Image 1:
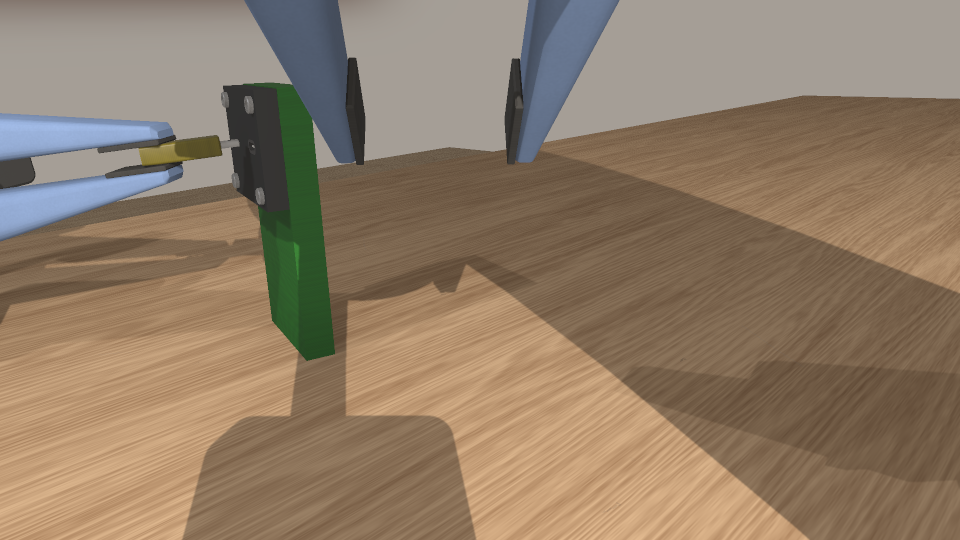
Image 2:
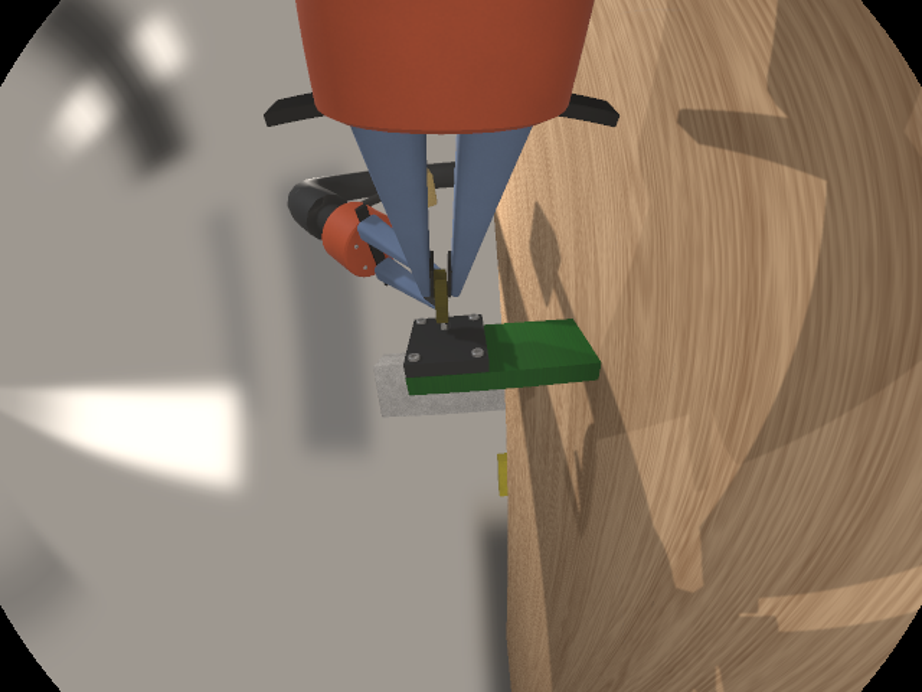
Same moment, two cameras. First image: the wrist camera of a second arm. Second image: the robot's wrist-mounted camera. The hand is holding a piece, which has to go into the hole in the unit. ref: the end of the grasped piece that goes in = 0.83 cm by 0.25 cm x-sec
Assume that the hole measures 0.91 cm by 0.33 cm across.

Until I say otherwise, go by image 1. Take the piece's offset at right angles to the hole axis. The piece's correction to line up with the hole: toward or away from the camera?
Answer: Toward

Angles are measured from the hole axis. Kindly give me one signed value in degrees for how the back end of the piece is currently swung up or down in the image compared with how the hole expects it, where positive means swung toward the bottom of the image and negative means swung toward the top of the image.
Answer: +2.8°

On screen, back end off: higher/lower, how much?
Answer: Lower, 2.8°

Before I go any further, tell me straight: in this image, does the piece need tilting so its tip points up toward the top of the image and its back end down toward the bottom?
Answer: No

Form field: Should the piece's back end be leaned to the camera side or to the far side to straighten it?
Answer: The back end should be leaned 8.6° to the camera side.

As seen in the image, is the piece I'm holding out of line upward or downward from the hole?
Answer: upward
